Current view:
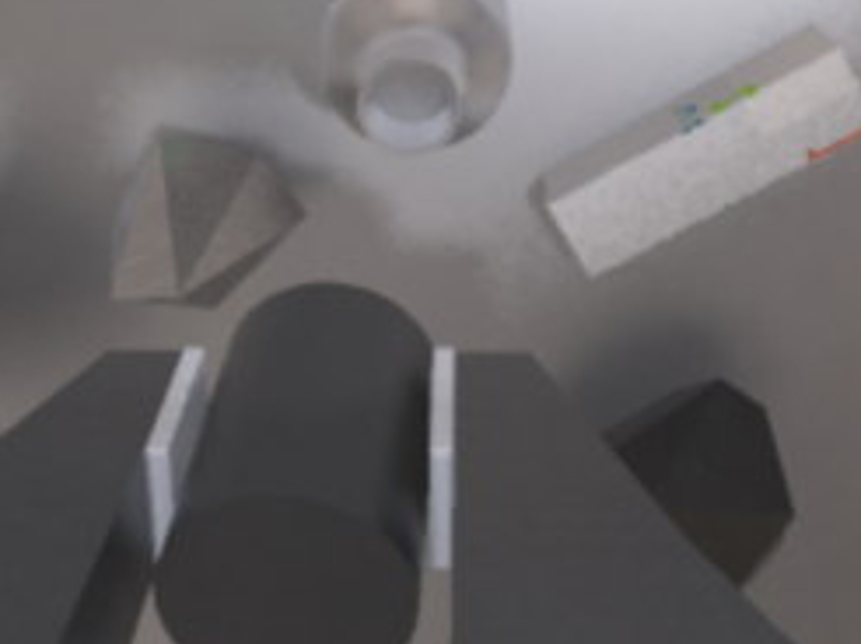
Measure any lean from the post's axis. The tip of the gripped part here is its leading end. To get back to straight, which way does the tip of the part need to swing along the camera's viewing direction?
Away from the camera

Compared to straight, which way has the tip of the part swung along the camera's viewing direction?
Toward the camera

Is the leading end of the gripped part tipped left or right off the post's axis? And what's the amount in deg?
Right, 1°

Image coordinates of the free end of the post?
x=409, y=107

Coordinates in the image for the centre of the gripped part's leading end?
x=332, y=371

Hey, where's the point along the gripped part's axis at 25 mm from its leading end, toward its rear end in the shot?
x=287, y=591

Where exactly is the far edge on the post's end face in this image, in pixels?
x=402, y=157

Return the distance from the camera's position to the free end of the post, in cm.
18.0 cm

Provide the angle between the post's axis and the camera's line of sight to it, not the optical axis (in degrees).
18°

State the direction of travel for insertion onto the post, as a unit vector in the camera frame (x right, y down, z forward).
[0.01, -0.34, 0.94]

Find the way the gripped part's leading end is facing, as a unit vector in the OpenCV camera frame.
[0.05, -0.43, 0.90]

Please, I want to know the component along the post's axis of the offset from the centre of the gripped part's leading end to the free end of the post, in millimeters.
68.4 mm

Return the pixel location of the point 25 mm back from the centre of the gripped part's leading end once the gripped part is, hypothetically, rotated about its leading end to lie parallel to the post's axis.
x=299, y=560

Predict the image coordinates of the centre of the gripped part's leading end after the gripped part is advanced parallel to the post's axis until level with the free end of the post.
x=379, y=108

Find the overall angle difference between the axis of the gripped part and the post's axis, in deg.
6°
